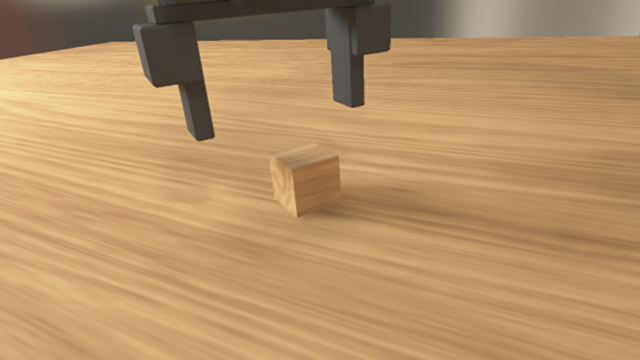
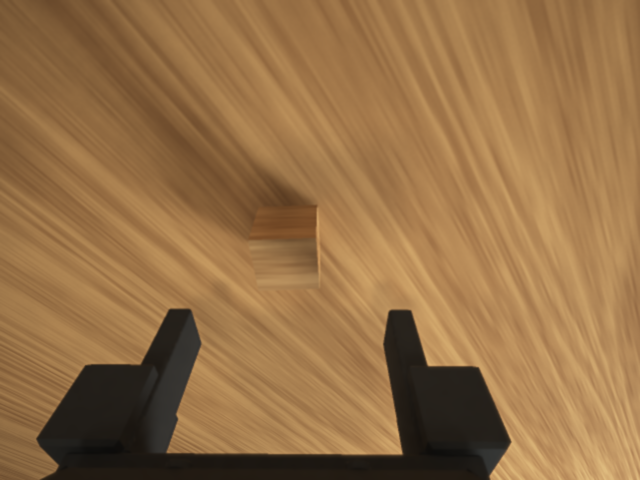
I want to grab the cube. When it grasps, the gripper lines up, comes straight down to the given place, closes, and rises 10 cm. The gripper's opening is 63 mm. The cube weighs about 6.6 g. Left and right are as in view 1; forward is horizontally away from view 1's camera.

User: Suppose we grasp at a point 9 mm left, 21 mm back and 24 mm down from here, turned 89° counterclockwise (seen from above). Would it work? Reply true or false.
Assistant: false
